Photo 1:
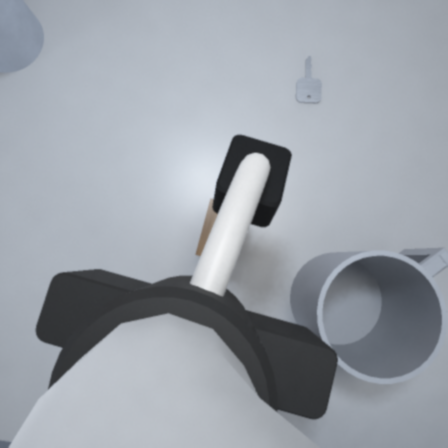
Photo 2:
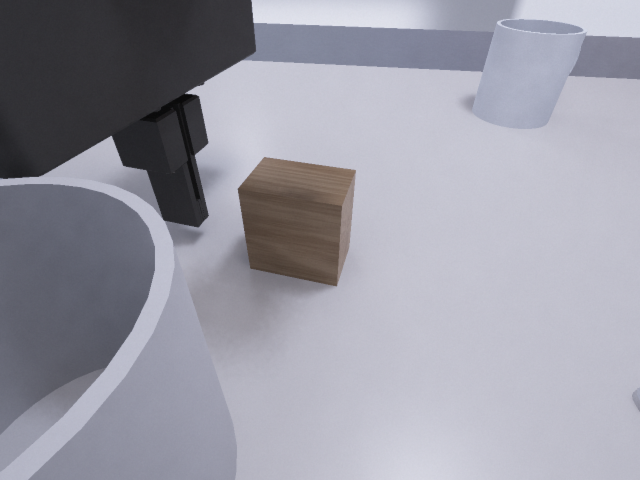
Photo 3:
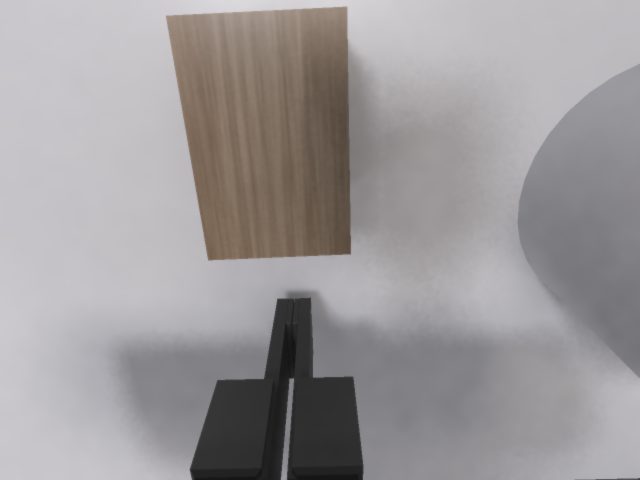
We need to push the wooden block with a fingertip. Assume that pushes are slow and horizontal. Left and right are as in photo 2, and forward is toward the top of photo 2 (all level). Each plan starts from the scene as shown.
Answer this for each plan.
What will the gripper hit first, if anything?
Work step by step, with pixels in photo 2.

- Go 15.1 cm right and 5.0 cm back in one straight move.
Path of the gripper's tip: (186, 218) to (482, 286)
Height above the table: 1.2 cm to 1.2 cm
After 1.2 cm, the body of the gripper hits the mug at (41, 177).
Answer: The mug

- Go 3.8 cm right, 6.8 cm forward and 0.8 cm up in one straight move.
Path of the gripper's tip: (186, 218) to (265, 150)
Height above the table: 1.2 cm to 2.0 cm
Nothing is in the way.
Answer: Nothing

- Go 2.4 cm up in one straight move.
Path of the gripper's tip: (186, 218) to (175, 181)
Height above the table: 1.2 cm to 3.6 cm
Nothing is in the way.
Answer: Nothing
